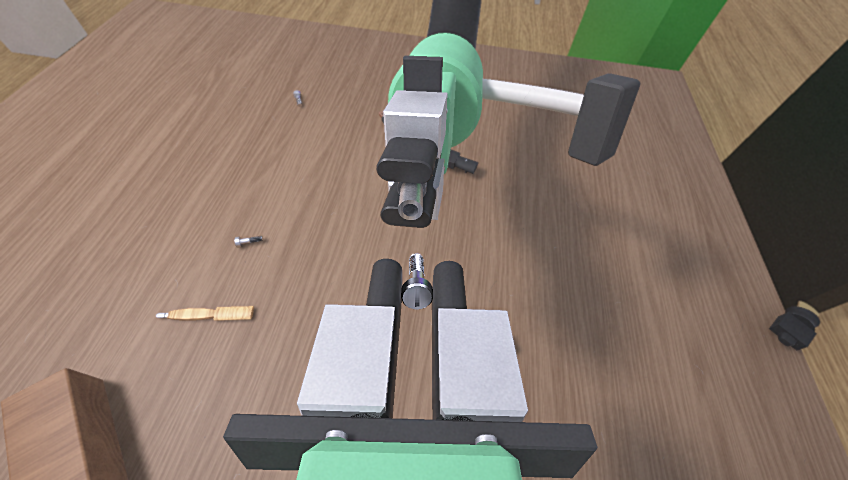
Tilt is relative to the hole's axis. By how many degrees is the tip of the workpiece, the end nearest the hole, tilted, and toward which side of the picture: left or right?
2° to the left
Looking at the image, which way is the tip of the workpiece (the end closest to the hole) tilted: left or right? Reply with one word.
left
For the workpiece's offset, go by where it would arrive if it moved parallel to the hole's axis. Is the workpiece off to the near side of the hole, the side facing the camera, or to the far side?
far
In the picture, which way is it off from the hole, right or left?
right
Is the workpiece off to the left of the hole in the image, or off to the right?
It's off to the right.
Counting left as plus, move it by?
3.5 mm
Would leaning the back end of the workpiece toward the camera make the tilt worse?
Yes
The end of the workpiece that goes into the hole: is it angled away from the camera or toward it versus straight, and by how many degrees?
Away from the camera, 11°
